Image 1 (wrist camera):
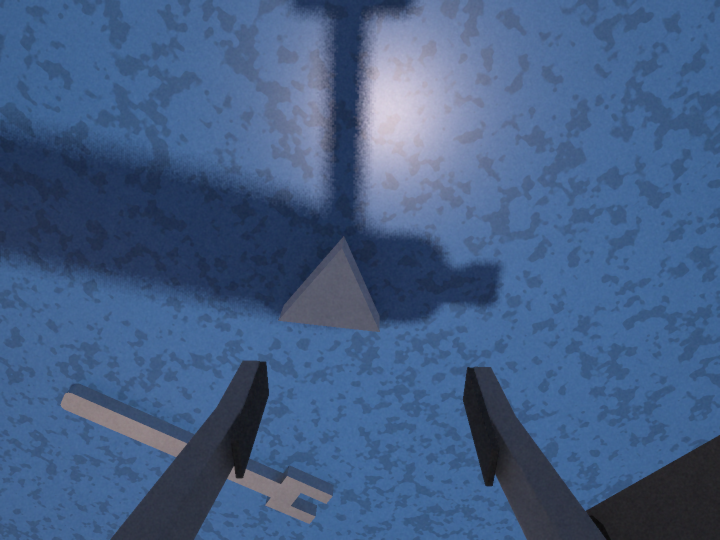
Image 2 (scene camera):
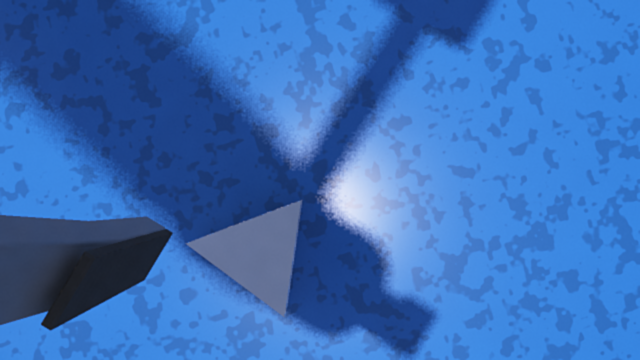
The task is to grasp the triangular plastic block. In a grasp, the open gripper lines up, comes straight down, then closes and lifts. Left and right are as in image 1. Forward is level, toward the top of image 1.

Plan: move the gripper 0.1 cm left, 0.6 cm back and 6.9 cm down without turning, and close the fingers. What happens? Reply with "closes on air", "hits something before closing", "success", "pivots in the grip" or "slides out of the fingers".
hits something before closing

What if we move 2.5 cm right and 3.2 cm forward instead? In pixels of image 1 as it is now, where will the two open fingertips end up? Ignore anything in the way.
(331, 305) and (545, 311)

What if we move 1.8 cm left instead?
(221, 376) and (416, 382)

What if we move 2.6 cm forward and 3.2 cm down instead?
(279, 281) and (457, 285)

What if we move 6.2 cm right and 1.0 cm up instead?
(434, 398) and (645, 405)

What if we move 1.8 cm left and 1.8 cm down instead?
(235, 350) and (414, 355)

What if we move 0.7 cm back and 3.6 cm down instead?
(285, 340) and (448, 344)
